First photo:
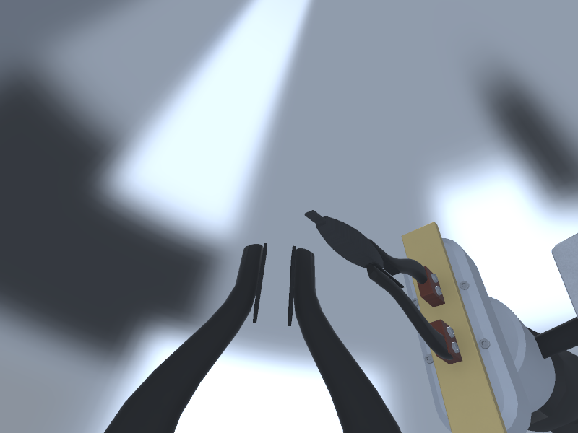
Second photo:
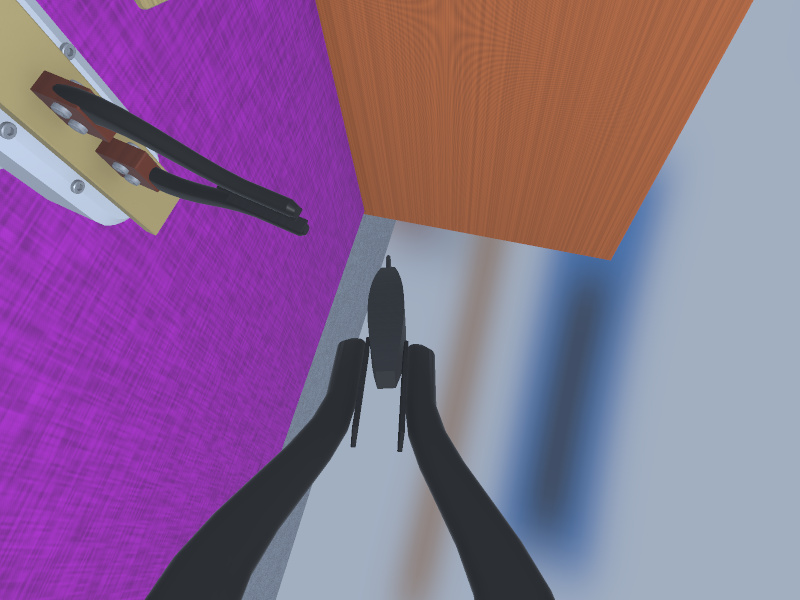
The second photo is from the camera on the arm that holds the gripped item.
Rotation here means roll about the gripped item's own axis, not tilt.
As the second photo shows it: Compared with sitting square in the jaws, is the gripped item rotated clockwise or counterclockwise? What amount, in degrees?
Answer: counterclockwise, 9°
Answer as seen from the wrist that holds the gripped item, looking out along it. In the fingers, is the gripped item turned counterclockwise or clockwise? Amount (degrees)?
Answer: counterclockwise, 9°
